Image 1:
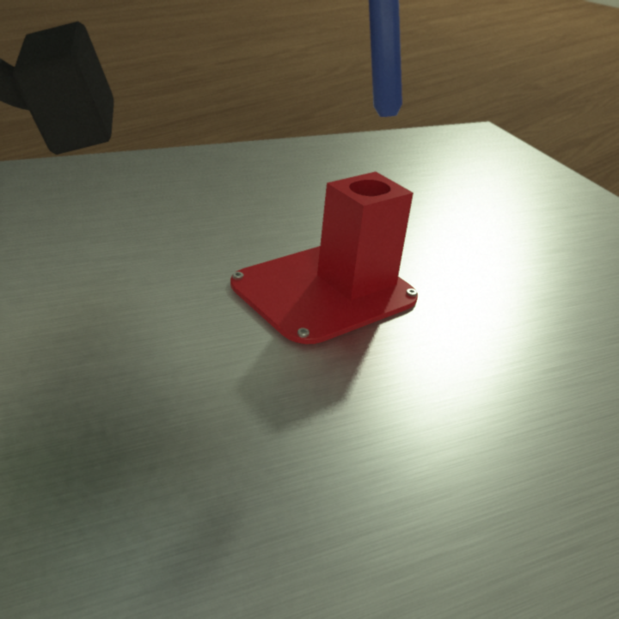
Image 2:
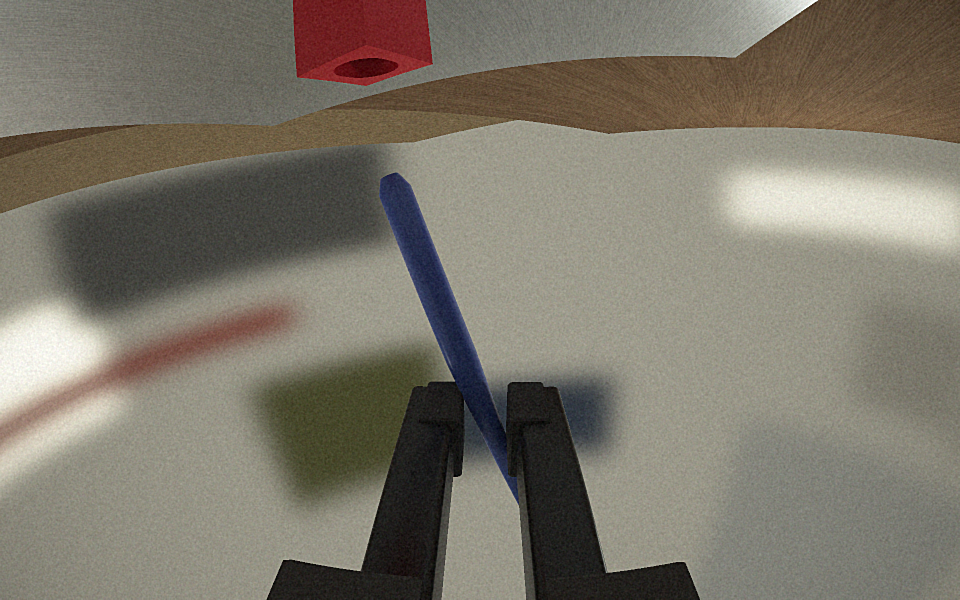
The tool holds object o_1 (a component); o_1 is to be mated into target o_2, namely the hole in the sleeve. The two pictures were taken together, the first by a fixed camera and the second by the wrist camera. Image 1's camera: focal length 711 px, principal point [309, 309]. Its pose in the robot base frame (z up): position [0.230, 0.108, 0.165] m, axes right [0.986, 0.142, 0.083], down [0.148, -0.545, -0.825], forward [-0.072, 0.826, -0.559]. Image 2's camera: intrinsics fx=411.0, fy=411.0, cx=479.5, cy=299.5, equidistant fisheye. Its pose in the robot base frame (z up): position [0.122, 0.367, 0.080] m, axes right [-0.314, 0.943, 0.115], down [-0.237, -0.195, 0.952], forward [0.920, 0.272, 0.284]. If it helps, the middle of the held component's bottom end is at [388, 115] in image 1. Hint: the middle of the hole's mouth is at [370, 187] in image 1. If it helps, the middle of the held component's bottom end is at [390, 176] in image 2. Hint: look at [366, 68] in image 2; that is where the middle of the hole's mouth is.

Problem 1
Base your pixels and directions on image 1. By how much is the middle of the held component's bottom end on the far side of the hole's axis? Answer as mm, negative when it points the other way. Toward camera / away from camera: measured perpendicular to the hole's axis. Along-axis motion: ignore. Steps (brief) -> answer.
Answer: Image 1: leading end at [388, 115], hole at [370, 187]
Image 2: leading end at [390, 176], hole at [366, 68]
Let g be the gap along the axis, d the offset away from image 1's camera, and s the offset to the right in image 1
s ≈ 3.0 mm
In image 1 it looks 27.9 mm out along the axis: 0.92 g + 0.4 d = 27.9
In image 2 it looks 2.9 mm across the axis (right is positive): 1.0 d - 0.07 s = 2.9
Solving: g = 29.0 mm, d = 3.1 mm
So: +3.1

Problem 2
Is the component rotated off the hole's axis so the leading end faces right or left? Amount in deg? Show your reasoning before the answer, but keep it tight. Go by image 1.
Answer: Leading end at [388, 115]
30 mm back along its center line: [385, 32]
If it were straight, that would be at [400, 34]
The difference has a component of 15.6 px left
At about 2.74 px/mm, that's 15.6 / 2.74 = 5.7 mm
Its rear end leans asin(5.7 / 30) = 11° that way, so its leading end points right
So: 11 degrees right

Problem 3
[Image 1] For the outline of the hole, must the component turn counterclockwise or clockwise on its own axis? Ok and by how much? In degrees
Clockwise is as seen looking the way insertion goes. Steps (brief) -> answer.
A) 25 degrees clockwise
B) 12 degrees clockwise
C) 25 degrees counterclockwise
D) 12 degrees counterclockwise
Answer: Across its leading end, its midline runs from [380, 116] to [396, 114]
Matched to the hole, that would run from [381, 116] to [394, 114]
So it's rolled about 25° clockwise
So: C

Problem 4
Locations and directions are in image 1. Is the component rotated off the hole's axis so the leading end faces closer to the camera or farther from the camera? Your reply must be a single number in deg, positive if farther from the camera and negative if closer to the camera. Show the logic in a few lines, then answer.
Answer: If it were straight, the component would be seen about 72° from end-on
It's seen about 84° from end-on
Its rear end leans 84 - 72 = 12° farther from the camera, so its leading end points closer to the camera
So: -12
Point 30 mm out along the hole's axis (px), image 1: [380, 115]
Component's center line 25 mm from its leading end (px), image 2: [424, 265]
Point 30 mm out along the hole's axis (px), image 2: [379, 181]
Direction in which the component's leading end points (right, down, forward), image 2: [-0.36, -0.92, -0.15]
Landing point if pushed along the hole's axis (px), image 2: [377, 70]
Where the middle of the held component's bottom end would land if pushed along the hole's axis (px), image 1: [377, 185]
